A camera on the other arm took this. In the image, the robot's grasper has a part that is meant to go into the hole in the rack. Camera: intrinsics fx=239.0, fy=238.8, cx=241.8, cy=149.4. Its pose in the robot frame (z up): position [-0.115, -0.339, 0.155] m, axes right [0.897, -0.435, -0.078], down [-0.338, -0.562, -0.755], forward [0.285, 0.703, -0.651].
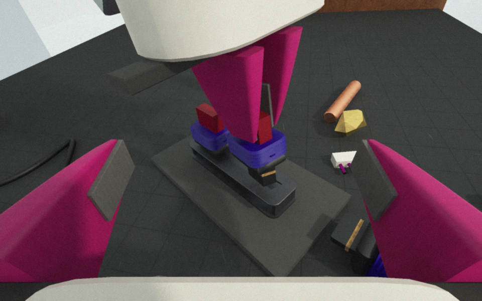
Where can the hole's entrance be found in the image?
(266, 179)
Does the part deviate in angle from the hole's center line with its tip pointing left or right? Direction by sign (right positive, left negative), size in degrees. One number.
5
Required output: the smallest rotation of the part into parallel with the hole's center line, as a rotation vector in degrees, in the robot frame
[6, 2, 0]
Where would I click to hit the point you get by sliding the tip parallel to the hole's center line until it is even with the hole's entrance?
(261, 185)
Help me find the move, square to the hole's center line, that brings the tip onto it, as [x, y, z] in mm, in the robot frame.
[6.4, 3.4, 0.0]
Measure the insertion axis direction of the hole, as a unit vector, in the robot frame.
[0.00, 0.00, -1.00]
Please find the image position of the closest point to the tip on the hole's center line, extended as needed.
(266, 171)
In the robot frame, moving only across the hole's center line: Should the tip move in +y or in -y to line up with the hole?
+y
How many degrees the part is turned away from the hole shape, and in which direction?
9° clockwise
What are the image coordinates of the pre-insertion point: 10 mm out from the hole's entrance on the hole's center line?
(266, 171)
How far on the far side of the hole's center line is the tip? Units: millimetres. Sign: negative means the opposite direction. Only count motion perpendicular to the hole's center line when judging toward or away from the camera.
-6.1
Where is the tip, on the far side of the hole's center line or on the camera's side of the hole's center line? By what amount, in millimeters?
camera's side, 6.1 mm
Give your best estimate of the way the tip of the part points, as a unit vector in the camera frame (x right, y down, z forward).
[0.15, 0.80, 0.58]
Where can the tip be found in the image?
(261, 177)
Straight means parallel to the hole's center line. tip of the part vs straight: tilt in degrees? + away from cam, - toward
-5°
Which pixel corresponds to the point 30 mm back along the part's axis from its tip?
(256, 145)
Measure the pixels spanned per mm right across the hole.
1.3
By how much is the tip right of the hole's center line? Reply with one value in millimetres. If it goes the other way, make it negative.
-4.0
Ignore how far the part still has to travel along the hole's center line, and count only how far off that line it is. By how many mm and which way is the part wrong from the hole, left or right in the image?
4.0 mm left
